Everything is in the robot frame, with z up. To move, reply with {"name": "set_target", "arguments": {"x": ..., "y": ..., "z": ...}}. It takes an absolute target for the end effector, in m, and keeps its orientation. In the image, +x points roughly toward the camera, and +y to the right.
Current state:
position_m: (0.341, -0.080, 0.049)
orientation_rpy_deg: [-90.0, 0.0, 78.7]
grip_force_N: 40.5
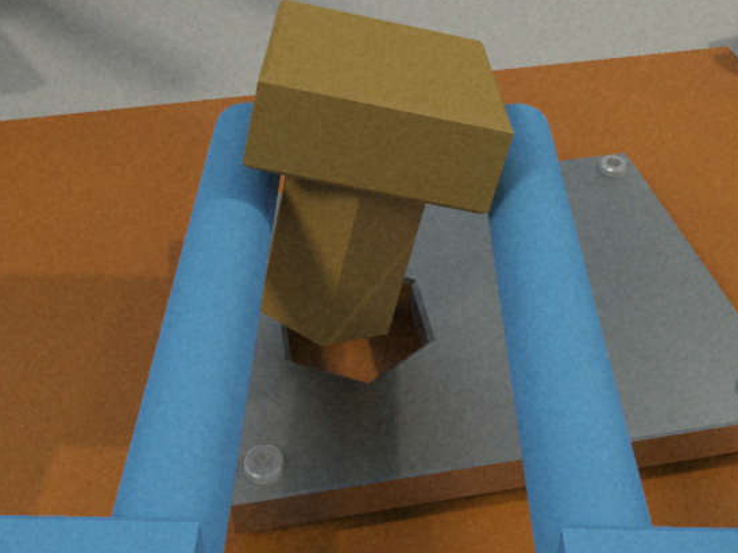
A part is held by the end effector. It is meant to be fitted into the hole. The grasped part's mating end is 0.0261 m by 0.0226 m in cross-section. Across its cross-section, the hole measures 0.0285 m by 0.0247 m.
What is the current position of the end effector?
(0.341, -0.080, 0.049)
